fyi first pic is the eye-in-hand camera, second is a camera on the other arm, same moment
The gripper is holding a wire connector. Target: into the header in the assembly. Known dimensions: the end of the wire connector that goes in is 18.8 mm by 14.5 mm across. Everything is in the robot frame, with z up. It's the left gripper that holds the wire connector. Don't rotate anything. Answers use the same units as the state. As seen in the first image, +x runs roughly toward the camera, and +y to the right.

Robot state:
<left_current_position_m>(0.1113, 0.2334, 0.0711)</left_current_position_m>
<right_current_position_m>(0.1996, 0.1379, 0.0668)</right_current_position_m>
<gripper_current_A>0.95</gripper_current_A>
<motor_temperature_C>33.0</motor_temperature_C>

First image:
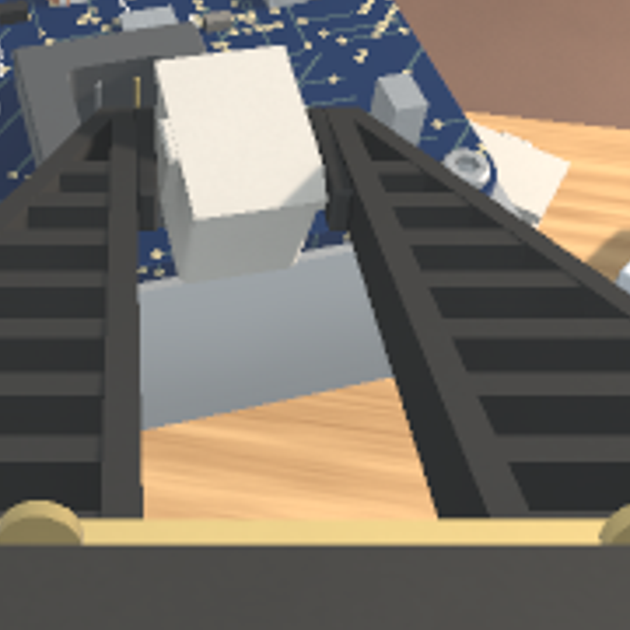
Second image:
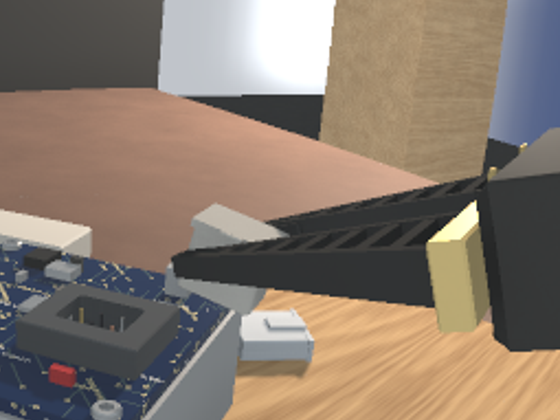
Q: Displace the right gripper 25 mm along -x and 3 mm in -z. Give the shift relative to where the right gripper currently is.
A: (-0.0250, 0.0000, -0.0030)
